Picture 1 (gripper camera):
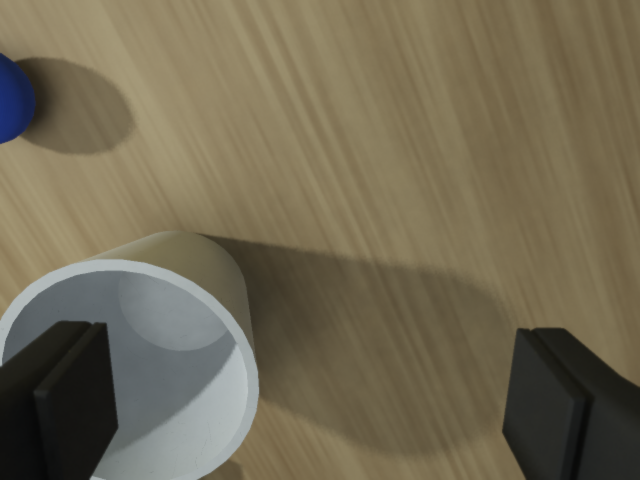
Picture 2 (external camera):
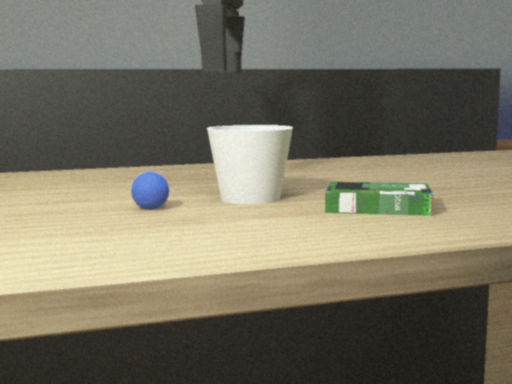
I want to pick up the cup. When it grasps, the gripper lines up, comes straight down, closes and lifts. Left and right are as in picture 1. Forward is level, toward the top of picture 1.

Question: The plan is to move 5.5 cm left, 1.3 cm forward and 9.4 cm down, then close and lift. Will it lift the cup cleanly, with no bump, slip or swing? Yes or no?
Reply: No

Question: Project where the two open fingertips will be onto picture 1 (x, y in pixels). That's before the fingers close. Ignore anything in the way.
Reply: (50, 201) and (270, 205)

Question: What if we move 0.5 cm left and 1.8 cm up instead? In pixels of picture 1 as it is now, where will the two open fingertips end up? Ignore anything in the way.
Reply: (43, 436) and (515, 442)

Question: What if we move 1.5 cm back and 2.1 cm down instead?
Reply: (152, 380) and (472, 384)

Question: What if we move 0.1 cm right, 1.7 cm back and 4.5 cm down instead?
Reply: (180, 342) and (452, 346)
